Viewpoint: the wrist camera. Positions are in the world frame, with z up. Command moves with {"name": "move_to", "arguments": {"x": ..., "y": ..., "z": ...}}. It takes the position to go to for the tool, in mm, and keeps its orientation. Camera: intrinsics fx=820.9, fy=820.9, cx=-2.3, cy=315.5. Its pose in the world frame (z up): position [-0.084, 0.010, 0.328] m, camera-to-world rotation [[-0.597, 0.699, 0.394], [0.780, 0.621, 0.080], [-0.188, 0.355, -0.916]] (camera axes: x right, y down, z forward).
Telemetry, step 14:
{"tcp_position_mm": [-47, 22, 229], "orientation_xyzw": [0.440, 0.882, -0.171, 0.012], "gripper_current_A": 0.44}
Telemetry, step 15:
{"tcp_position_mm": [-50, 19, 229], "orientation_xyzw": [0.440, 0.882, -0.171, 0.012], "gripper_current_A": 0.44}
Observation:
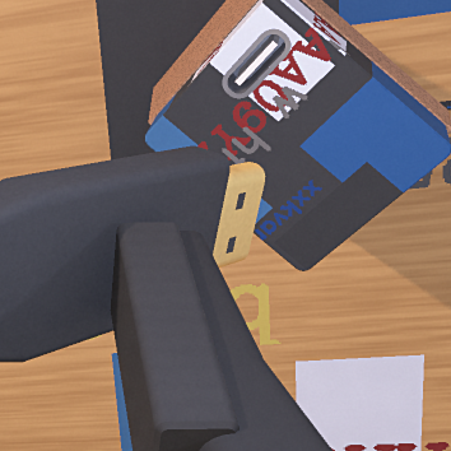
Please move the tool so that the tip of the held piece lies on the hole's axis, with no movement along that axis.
{"name": "move_to", "arguments": {"x": -46, "y": 16, "z": 228}}
